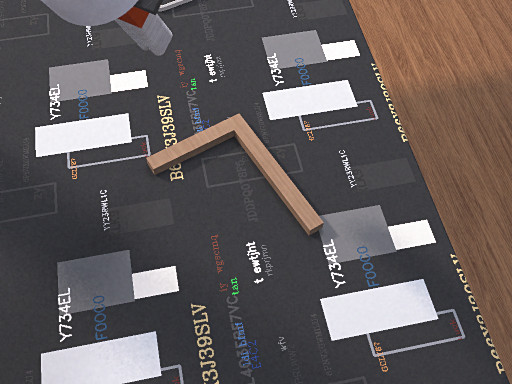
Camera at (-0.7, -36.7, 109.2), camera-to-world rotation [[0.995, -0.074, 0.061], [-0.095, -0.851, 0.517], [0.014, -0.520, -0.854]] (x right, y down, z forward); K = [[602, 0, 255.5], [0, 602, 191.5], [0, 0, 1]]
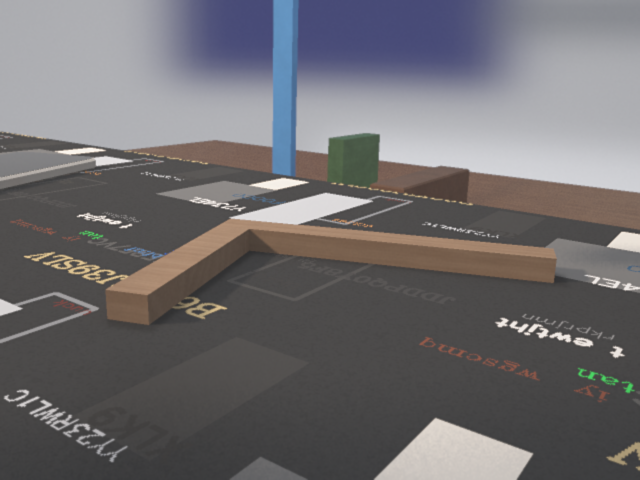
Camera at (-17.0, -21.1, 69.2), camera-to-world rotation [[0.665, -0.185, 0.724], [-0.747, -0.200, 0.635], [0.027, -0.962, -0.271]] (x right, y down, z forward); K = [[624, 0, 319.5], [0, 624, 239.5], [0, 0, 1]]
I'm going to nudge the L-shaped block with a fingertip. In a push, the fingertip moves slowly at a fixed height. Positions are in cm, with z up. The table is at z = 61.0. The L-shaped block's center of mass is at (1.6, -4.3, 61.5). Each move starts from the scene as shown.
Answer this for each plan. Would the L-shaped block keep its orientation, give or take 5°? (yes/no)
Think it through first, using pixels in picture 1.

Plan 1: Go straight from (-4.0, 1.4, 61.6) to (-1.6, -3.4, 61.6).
Center of mass: (241, 161)
Path: (180, 118) to (207, 156)
Looking along the push, its line passes 2.5 cm right of the center of mass.
Pushing on the right turns it counterclockwise.
Answer: no

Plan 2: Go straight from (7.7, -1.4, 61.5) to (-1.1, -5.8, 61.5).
Center of mass: (241, 161)
Path: (299, 132) to (213, 176)
The line of the push goes through the center of mass.
That leaves almost no lever to turn it.
Answer: yes

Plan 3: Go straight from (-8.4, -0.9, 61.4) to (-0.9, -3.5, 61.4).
Center of mass: (241, 161)
Path: (136, 140) to (213, 157)
The line of the push goes through the center of mass.
The fingertip meets that side 44° from head-on, so it slides along it, and the force ends up right of the center of mass.
That turns it counterclockwise.
Answer: no

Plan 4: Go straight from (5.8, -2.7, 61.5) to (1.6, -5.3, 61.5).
Center of mass: (241, 161)
Path: (282, 145) to (241, 170)
Looking along the push, its line passes 0.8 cm left of the center of mass.
Pushing on the left turns it clockwise.
Answer: no

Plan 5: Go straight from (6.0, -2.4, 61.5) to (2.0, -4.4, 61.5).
Center of mass: (241, 161)
Path: (283, 142) to (245, 162)
Looking along the push, its line passes 0.2 cm left of the center of mass.
That leaves almost no lever to turn it.
Answer: yes
